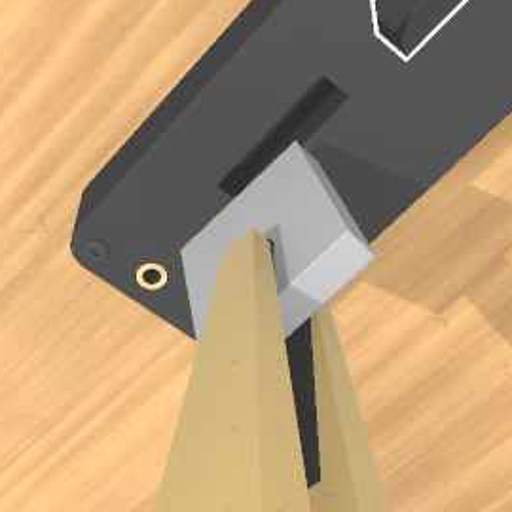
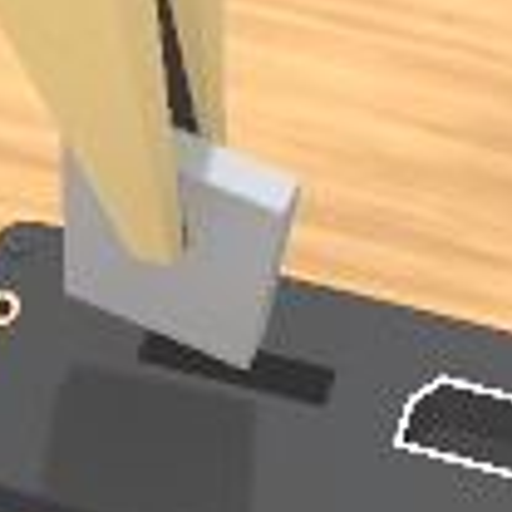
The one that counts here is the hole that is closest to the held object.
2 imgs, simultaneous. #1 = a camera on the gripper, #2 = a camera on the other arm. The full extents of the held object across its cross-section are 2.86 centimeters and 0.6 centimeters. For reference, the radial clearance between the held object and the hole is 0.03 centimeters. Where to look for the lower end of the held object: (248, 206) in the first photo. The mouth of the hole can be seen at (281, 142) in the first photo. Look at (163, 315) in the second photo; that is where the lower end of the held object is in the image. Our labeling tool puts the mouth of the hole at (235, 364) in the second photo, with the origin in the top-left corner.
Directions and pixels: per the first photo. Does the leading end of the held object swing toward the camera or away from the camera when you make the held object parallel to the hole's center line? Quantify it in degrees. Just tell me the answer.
toward, 6 degrees
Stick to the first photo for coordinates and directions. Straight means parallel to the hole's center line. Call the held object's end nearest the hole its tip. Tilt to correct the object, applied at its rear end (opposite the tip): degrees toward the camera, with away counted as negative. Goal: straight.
-6°
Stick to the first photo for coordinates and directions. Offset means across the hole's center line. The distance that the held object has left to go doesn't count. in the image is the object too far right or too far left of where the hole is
too far left
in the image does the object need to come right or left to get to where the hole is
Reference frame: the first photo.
right
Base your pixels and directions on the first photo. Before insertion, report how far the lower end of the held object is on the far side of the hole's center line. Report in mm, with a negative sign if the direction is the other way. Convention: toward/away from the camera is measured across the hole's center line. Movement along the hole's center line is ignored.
7.1
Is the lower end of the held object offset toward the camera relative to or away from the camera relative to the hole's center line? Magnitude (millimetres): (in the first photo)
away, 7.1 mm
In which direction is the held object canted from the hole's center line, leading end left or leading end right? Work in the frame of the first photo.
left
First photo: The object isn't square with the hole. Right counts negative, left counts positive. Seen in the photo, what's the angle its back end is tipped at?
-7°
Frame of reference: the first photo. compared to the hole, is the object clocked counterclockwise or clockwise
clockwise
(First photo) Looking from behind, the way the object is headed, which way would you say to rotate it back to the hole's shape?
Counterclockwise.
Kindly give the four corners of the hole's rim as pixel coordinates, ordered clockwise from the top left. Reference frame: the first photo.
(322, 74), (349, 96), (243, 205), (216, 185)
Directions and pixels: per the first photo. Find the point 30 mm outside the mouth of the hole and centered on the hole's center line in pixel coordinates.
(295, 226)
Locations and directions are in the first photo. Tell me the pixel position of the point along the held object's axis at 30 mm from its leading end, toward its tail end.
(277, 283)
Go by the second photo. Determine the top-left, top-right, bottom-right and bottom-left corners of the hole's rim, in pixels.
(150, 324), (337, 369), (324, 407), (135, 360)
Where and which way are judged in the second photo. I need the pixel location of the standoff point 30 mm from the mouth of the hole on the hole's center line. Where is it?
(223, 244)
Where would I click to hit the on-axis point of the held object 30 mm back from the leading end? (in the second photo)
(176, 192)
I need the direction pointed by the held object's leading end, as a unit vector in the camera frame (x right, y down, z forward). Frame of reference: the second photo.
[-0.11, 0.35, 0.93]
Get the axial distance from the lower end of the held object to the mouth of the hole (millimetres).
9.5 mm
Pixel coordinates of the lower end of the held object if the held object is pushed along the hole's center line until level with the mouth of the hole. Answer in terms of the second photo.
(170, 350)
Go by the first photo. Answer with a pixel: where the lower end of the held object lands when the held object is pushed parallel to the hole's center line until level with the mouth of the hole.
(246, 180)
